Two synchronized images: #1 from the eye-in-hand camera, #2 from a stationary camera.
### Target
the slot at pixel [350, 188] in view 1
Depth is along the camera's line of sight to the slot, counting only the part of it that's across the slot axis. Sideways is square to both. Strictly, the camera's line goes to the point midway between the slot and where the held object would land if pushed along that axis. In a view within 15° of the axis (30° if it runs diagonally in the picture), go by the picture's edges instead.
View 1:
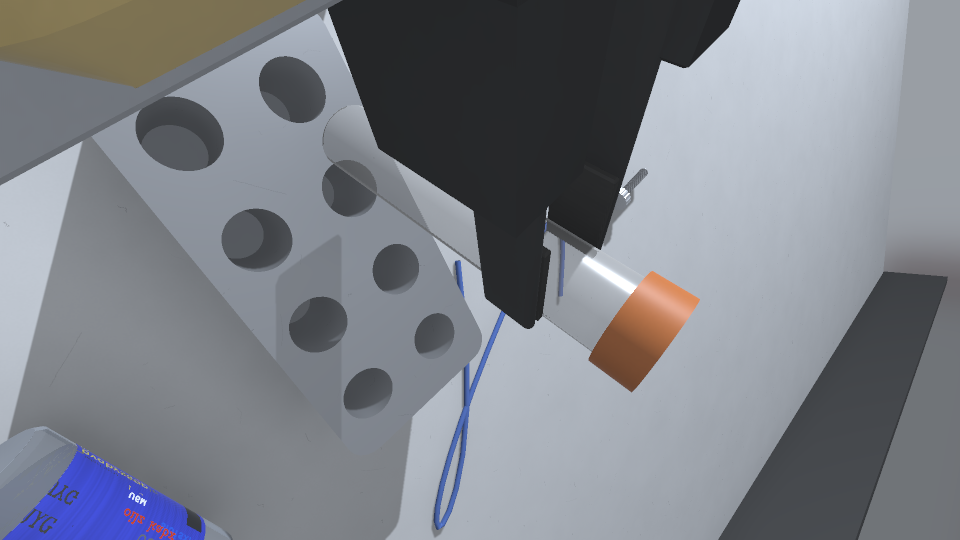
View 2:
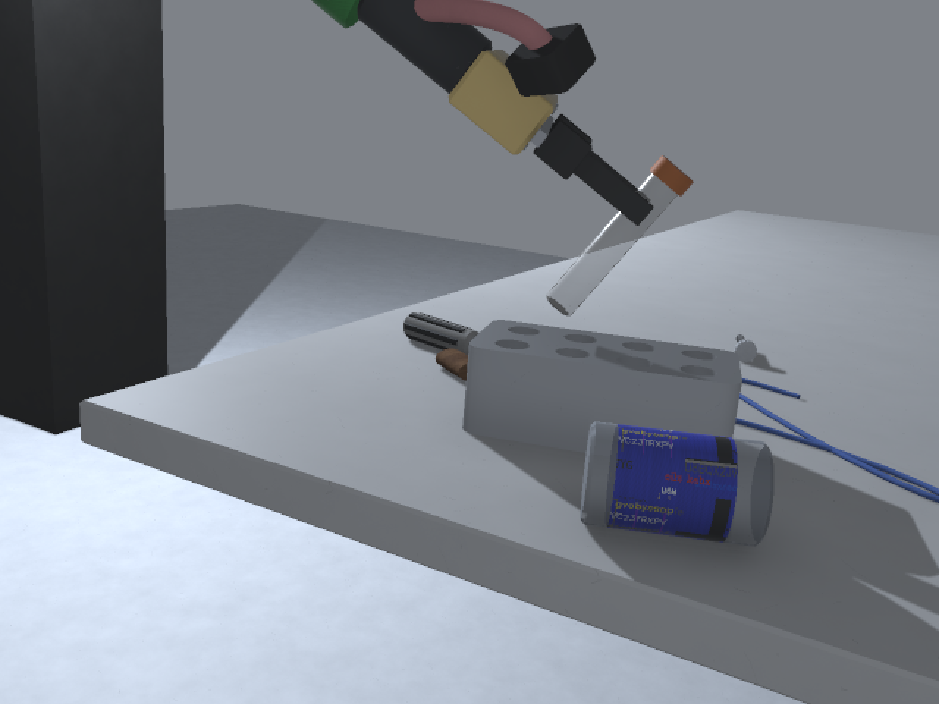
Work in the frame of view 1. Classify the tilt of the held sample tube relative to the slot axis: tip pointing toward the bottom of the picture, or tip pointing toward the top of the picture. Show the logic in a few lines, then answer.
Tip at (349, 135)
50 mm back along its center line: (454, 206)
If it were straight, that would be at (424, 105)
The difference has a component of 105.5 px toward the bottom of the picture
At about 3.88 px/mm, that's 105.5 / 3.88 = 27.2 mm
Its rear end leans asin(27.2 / 50) = 33° that way, so its tip points toward the top of the picture
Answer: up
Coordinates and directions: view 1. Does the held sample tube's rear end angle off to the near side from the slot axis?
no
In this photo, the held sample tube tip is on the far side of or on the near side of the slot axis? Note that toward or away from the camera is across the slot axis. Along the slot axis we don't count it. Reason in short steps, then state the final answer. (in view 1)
View 1: tip at (349, 135), slot at (350, 188)
View 2: tip at (557, 306), slot at (580, 338)
Let g be the gap along the axis, d the offset away from view 1's camera, and s the offset downward in view 1
s ≈ -18.0 mm
In view 1 it looks 2.7 mm out along the axis: 0.36 g + 0.92 d + 0.14 s = 2.7
In view 2 it looks 19.7 mm out along the axis: 0.97 g + 0.23 d - 0.08 s = 19.7
Solving: g = 19.3 mm, d = -1.9 mm
Answer: near side
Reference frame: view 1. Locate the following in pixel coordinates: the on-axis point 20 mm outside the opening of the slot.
(371, 186)
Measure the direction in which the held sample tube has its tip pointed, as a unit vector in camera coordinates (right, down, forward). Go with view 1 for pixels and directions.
[-0.74, -0.54, 0.40]
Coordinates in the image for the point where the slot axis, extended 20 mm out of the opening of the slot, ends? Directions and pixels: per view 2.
(584, 309)
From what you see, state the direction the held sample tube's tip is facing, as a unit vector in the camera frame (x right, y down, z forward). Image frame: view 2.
[-0.61, 0.72, 0.33]
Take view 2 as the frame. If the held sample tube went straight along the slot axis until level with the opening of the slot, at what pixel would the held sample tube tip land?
(554, 334)
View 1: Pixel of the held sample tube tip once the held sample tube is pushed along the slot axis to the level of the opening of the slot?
(330, 143)
